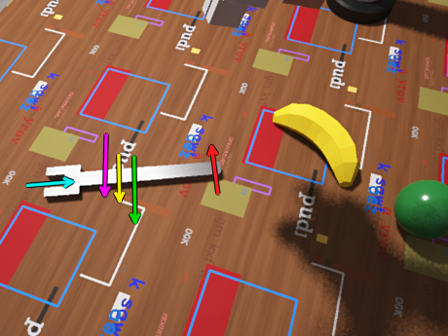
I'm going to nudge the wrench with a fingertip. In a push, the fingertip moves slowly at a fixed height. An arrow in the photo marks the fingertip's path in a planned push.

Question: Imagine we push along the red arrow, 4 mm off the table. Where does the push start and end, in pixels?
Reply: From (217, 193) to (211, 146)

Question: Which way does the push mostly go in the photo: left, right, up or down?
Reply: up

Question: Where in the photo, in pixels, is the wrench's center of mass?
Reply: (126, 177)

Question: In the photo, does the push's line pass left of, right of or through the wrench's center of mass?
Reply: Right of it

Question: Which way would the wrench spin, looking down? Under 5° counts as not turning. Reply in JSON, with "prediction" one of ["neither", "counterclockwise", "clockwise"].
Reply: {"prediction": "counterclockwise"}
